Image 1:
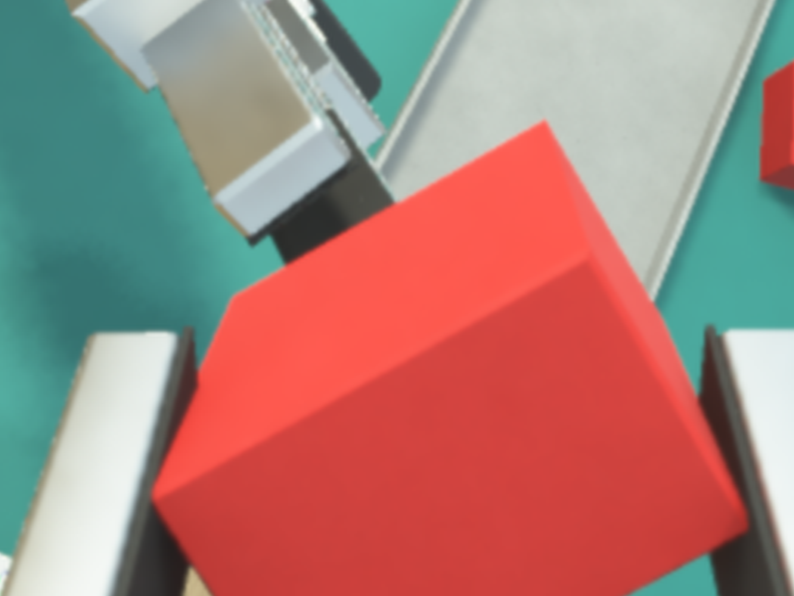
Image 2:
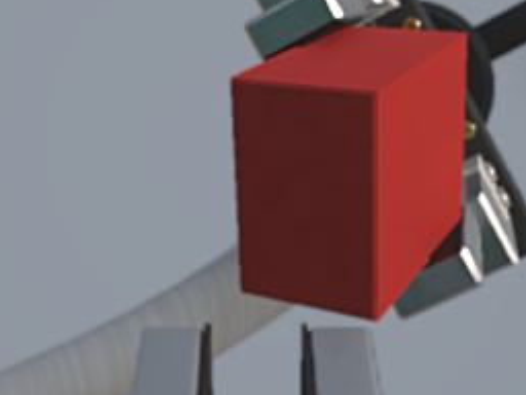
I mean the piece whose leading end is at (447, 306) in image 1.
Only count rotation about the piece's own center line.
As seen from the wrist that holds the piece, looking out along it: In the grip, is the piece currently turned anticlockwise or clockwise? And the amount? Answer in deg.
Anticlockwise, 30 degrees

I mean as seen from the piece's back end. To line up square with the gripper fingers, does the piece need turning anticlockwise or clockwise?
Clockwise

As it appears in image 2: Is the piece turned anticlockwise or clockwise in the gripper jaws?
Clockwise

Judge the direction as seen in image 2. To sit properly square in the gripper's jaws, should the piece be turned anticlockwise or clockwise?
Anticlockwise
